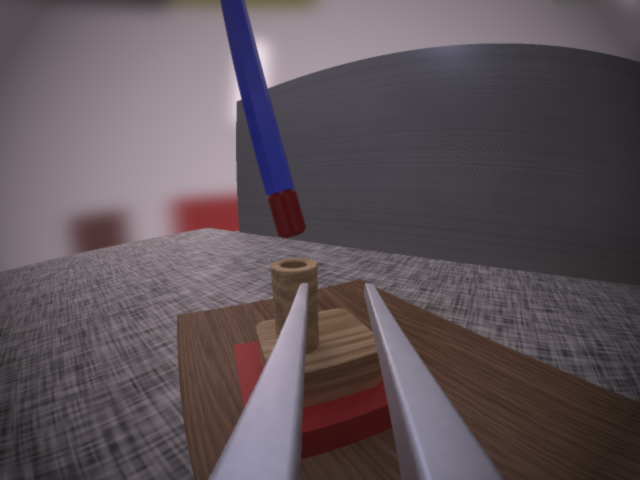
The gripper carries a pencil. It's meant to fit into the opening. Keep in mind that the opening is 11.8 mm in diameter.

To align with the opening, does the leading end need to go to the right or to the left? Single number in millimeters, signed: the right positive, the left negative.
-0.1
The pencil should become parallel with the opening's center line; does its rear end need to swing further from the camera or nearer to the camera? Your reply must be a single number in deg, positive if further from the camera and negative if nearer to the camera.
-3
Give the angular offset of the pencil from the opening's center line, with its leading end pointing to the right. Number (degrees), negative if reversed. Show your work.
Leading end at (293, 234)
50 mm back along its center line: (249, 74)
If it were straight, that would be at (290, 64)
The difference has a component of 41.6 px to the left
At about 3.42 px/mm, that's 41.6 / 3.42 = 12.2 mm
Its rear end leans asin(12.2 / 50) = 14° that way, so its leading end points to the right
=> 14
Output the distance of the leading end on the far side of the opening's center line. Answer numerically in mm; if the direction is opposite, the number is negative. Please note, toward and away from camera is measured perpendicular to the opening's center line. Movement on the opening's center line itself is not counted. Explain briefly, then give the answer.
Leading end at (293, 234), opening at (293, 263)
Gap along the axis ≈ 20.3 mm
Pushed straight in, it lands at (296, 301)
Its miss has a component of 36.2 px nearer to the camera
Scale that way ≈ 0.91 px/mm
Offset = 36.2 / 0.91 = 39.8 mm
=> -39.8
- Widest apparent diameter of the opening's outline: 26 px
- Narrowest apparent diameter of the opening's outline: 8 px
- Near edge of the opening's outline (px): (294, 267)
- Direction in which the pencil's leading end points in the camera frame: [0.26, 0.95, 0.17]
